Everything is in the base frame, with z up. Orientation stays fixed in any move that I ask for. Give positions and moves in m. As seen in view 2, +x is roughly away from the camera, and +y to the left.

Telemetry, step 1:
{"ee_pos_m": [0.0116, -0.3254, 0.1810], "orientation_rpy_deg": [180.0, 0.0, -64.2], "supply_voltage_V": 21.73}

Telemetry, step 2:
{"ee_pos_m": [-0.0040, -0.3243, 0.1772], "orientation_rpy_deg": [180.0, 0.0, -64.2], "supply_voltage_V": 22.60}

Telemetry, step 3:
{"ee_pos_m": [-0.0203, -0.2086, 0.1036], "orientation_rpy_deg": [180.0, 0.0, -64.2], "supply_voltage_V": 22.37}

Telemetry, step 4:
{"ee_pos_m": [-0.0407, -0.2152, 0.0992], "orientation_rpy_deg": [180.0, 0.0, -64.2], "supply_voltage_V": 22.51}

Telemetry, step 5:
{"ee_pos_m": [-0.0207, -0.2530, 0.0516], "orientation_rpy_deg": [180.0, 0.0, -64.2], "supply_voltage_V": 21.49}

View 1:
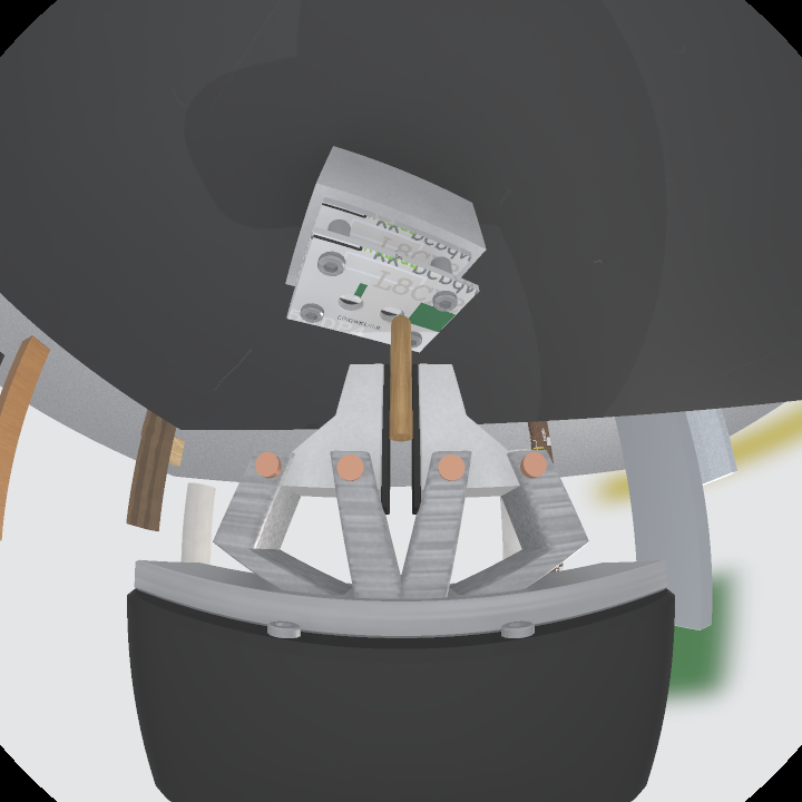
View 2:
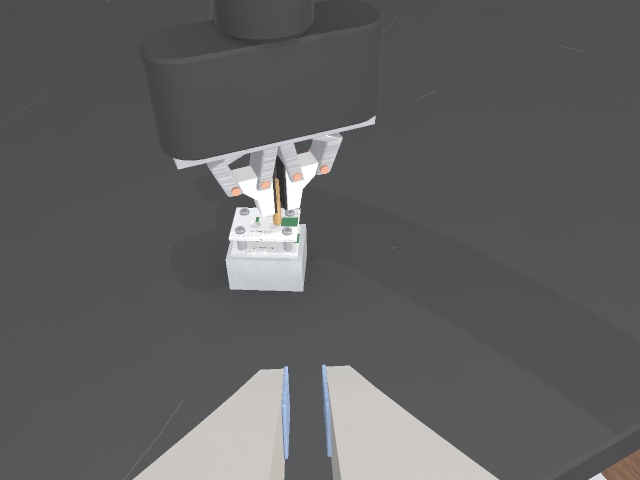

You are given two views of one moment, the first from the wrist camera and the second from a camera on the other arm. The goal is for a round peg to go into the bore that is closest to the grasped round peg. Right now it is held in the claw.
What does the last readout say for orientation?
[180.0, 0.0, -64.2]
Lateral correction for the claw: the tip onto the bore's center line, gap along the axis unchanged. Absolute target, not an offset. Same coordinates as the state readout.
[-0.0211, -0.2507, 0.0516]
